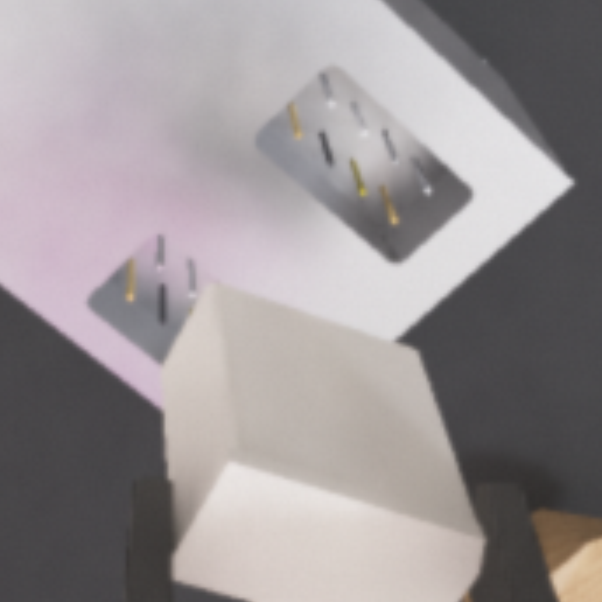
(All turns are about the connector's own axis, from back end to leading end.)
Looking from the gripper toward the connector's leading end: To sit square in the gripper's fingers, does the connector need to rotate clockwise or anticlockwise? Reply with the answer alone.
Anticlockwise
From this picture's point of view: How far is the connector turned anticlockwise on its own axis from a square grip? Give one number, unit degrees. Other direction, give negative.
-23
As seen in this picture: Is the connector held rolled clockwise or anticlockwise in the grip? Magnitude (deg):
Clockwise, 23°
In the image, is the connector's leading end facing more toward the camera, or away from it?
Away
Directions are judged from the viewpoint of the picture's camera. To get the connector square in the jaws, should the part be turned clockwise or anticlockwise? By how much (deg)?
Anticlockwise, 23°
